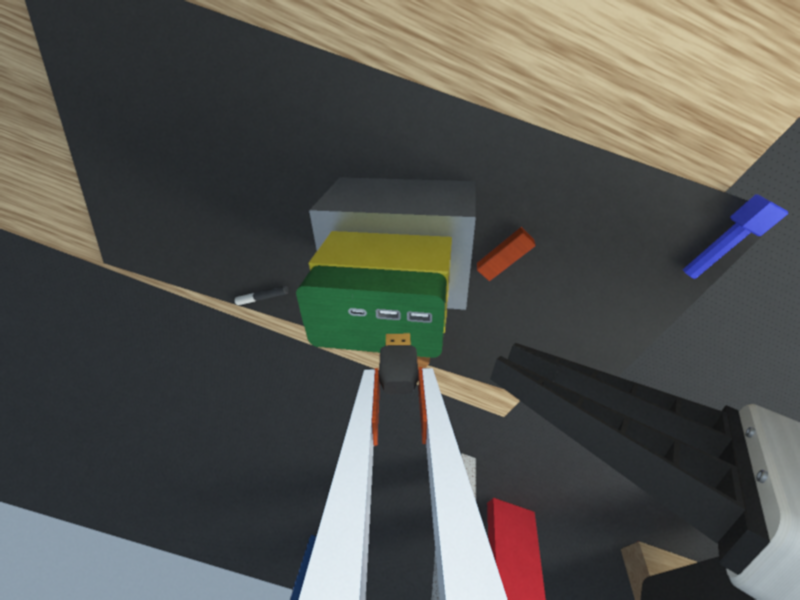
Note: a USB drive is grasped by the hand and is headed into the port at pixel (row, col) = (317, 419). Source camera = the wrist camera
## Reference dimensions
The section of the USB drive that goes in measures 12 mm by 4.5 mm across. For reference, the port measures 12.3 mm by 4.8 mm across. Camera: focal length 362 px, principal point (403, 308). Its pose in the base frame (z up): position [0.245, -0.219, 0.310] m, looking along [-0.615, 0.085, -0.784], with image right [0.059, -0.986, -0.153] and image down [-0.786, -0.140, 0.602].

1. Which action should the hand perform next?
Tilt the USB drive's back end 9.3° left and 6.1° away from the camera, pivoting on its tip. Shift the USB drive 8.9 mm right and 9.9 mm away from the camera. Then slide it straight in.
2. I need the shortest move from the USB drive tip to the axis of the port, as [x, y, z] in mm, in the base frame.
[-10.7, -7.9, 0.0]
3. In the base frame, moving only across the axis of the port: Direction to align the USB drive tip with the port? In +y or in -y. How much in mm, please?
-y, 7.9 mm
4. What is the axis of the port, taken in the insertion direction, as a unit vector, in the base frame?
[0.00, 0.00, -1.00]
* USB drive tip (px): (398, 337)
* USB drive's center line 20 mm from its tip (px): (398, 364)
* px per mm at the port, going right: 1.7
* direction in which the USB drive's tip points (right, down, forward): [-0.02, -0.54, 0.84]
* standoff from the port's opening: 31.1 mm
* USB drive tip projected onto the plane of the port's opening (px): (407, 300)
